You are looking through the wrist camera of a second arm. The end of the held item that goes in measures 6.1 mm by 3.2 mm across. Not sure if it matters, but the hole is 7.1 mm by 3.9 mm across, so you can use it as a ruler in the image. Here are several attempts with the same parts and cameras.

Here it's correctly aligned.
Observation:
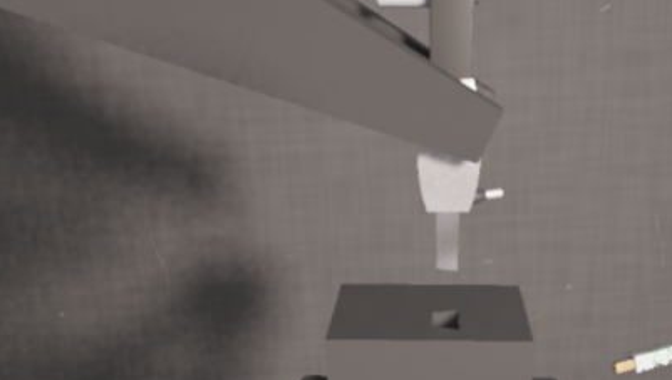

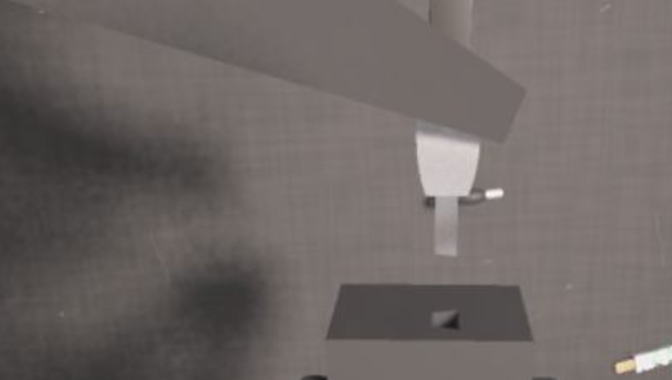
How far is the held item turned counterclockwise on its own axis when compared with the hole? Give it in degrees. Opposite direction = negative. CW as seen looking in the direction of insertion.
0
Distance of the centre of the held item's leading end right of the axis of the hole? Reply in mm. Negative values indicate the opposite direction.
0
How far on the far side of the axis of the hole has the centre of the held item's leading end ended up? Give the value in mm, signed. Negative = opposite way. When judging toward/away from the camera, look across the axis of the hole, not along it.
0
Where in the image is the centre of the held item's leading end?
[445, 249]
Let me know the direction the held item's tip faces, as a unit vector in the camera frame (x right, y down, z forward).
[-0.01, 0.88, 0.47]

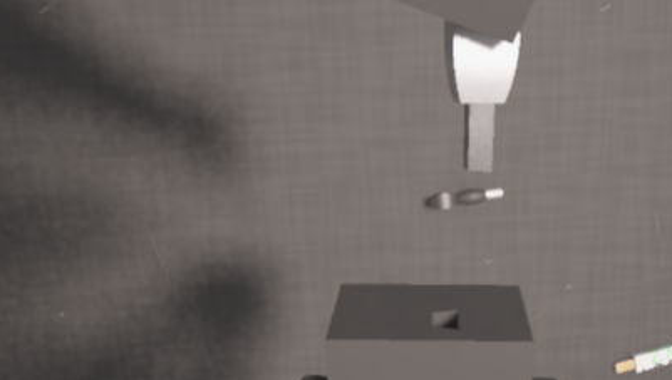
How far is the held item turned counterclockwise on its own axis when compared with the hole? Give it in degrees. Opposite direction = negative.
8
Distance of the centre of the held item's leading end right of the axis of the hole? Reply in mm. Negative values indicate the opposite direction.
4
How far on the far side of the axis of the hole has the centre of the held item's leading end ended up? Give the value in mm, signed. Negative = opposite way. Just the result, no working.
-1
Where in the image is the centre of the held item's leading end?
[476, 169]
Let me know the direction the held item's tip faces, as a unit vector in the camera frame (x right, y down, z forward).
[-0.01, 0.94, 0.35]

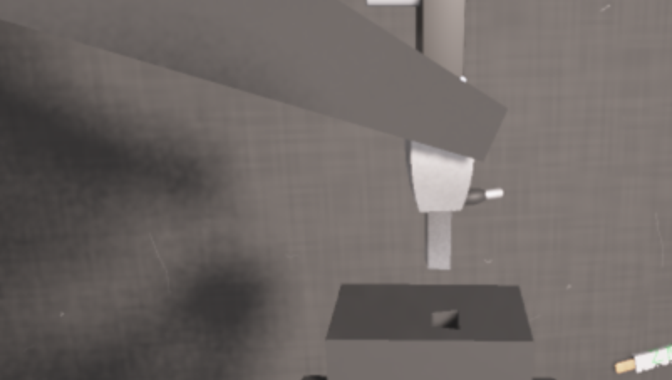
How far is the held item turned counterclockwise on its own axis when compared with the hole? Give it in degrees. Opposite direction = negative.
8
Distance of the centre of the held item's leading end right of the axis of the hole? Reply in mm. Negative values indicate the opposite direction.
-2
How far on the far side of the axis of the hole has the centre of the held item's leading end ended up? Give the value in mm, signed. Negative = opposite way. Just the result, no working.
0
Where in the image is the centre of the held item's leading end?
[436, 263]
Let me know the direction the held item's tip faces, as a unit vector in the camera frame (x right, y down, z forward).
[-0.01, 0.88, 0.47]

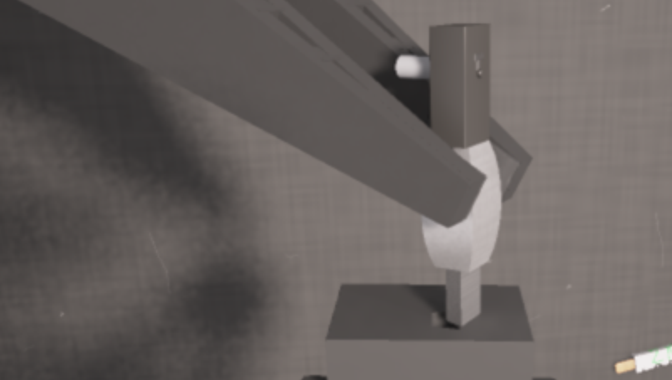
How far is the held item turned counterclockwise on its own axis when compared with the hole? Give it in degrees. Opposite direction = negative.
-31
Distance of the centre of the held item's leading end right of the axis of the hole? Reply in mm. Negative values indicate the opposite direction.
3
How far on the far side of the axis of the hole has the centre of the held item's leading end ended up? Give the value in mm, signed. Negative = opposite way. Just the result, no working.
0
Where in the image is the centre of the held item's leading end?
[462, 318]
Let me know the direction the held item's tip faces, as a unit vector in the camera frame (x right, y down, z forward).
[0.03, 0.89, 0.45]

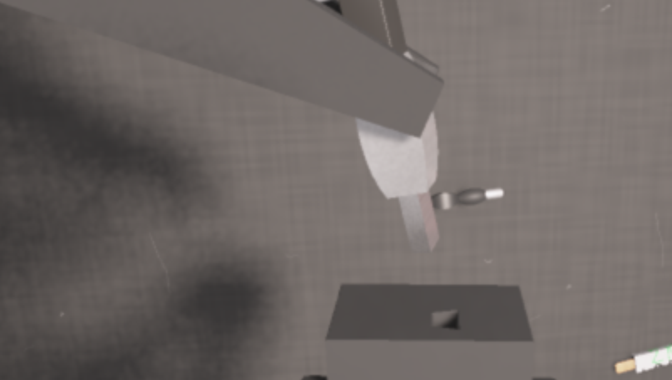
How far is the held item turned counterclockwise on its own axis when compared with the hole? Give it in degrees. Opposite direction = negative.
-13
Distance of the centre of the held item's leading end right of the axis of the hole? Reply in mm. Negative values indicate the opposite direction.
-3
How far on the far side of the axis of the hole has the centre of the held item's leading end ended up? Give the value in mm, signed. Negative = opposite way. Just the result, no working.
0
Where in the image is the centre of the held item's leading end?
[425, 246]
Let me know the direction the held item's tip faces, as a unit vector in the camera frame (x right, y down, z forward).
[0.22, 0.86, 0.47]

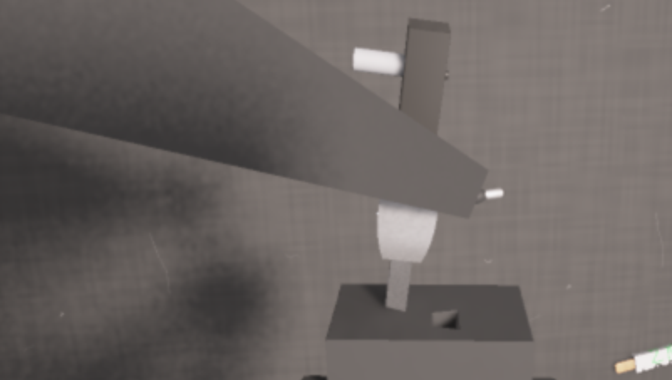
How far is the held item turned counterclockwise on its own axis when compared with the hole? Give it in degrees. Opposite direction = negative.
2
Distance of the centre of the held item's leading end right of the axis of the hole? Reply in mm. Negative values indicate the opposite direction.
-8
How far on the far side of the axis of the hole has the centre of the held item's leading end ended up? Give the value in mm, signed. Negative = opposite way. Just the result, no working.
6
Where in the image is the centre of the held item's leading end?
[395, 301]
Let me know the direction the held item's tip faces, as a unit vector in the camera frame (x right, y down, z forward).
[-0.13, 0.82, 0.56]

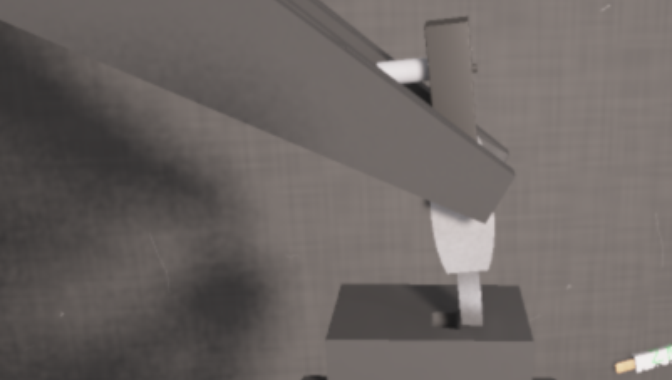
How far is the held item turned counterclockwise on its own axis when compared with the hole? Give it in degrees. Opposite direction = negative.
-2
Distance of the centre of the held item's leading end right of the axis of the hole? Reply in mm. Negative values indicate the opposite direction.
4
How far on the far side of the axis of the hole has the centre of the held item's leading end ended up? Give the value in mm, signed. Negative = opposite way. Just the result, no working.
-2
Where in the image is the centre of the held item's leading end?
[472, 318]
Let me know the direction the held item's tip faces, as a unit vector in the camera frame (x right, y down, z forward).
[0.11, 0.86, 0.49]
